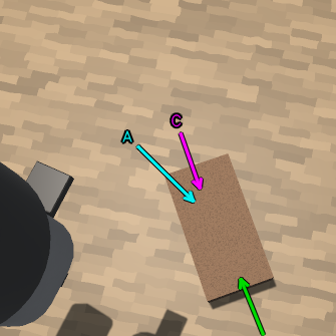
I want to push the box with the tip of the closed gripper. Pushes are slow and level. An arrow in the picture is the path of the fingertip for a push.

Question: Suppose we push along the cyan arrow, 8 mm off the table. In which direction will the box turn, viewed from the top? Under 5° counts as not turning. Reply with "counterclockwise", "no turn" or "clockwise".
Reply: no turn
